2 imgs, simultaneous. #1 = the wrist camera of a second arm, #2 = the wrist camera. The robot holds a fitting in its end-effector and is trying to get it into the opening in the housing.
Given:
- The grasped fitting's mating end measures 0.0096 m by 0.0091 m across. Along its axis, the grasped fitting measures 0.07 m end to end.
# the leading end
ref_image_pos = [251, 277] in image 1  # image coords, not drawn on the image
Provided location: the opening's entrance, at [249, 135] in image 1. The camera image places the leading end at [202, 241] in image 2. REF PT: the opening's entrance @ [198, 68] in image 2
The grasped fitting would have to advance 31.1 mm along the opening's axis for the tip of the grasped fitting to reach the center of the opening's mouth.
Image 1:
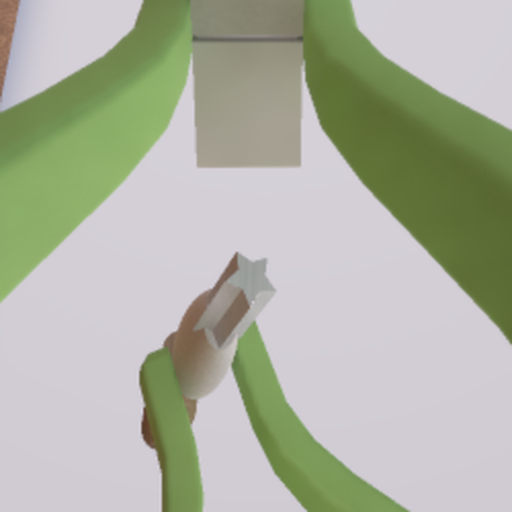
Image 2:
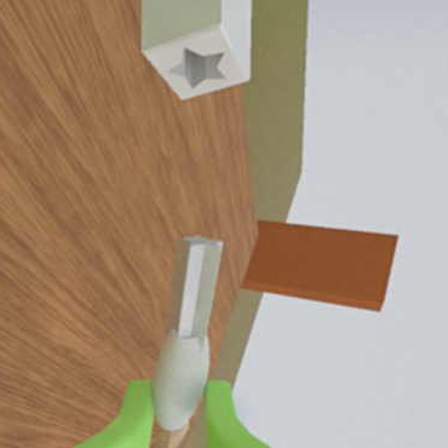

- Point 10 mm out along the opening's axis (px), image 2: [197, 124]
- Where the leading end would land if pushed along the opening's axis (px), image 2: [204, 77]
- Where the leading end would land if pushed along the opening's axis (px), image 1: [250, 125]
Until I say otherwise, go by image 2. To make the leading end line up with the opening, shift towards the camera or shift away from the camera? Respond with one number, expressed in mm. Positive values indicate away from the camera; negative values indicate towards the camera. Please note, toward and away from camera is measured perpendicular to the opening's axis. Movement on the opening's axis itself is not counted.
-2
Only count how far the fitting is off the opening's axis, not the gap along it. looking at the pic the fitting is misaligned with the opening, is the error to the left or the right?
to the right
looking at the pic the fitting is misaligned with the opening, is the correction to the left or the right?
to the left
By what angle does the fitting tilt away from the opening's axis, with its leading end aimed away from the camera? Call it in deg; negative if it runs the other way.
-26
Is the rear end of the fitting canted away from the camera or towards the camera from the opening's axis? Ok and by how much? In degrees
Away, 26 deg
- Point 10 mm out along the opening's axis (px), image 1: [250, 188]
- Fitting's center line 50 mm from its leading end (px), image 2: [172, 432]
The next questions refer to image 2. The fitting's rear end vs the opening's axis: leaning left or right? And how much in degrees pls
Left, 8 deg
